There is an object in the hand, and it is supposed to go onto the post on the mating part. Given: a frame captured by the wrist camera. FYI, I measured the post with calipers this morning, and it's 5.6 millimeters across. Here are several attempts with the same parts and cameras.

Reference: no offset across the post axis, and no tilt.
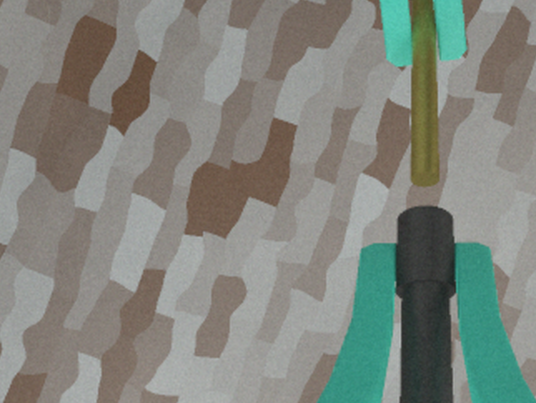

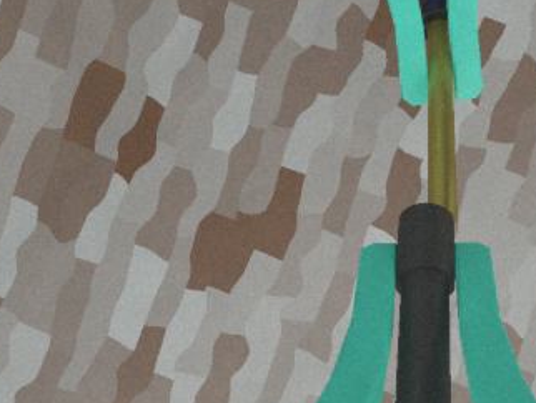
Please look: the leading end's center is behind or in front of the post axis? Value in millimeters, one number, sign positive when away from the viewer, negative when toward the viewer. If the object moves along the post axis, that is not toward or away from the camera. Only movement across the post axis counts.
-0.9
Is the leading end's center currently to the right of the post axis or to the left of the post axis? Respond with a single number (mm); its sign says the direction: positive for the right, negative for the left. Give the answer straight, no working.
-3.1
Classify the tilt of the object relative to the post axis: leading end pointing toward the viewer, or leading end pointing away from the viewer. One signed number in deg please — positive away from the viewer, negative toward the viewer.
7
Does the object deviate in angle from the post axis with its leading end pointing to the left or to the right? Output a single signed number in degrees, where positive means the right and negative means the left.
1
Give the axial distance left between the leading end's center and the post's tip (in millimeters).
0.8 mm

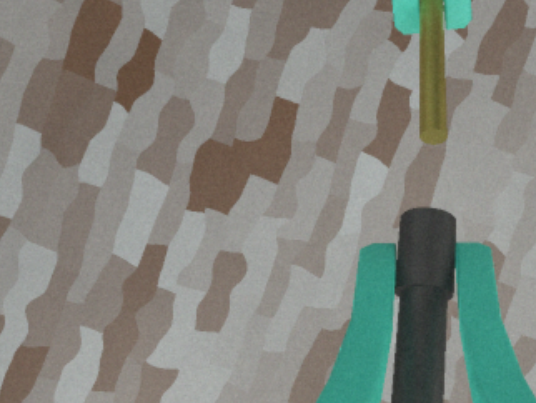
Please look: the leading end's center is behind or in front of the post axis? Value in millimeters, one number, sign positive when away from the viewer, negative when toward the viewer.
0.4
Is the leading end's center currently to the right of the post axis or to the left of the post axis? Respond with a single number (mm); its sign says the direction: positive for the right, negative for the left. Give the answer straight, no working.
-1.2
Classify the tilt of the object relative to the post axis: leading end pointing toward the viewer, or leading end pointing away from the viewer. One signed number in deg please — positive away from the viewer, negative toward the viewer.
-5
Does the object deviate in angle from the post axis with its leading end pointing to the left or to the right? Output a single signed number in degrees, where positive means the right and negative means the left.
4
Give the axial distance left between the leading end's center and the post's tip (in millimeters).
16.7 mm
